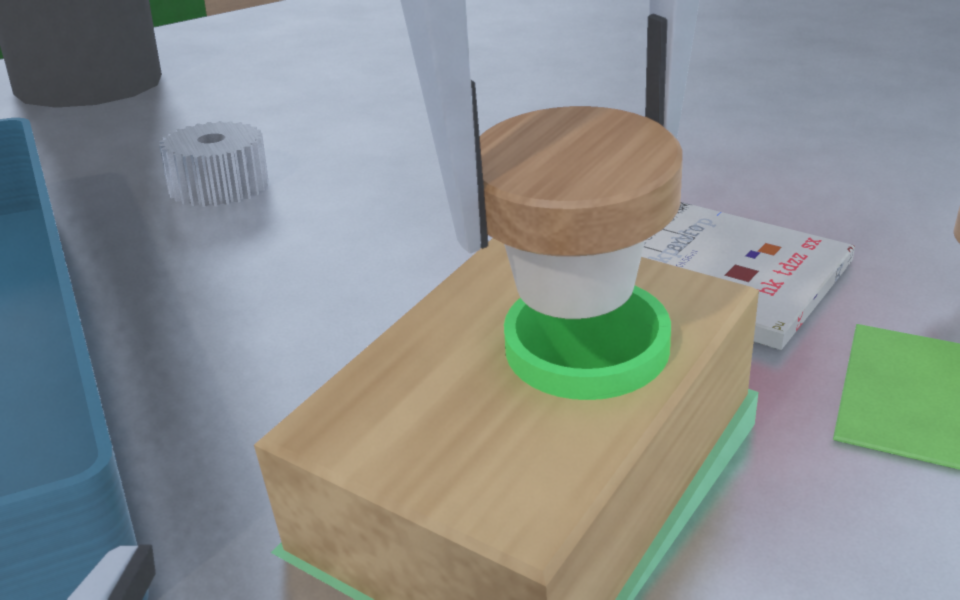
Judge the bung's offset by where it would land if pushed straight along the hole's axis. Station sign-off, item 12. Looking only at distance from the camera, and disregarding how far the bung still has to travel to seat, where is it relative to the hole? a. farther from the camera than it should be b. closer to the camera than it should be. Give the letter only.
a
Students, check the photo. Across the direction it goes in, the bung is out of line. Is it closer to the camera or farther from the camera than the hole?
Farther
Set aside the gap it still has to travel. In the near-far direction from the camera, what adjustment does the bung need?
Move it nearer the camera.
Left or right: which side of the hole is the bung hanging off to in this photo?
left
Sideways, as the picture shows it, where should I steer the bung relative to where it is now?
Further right
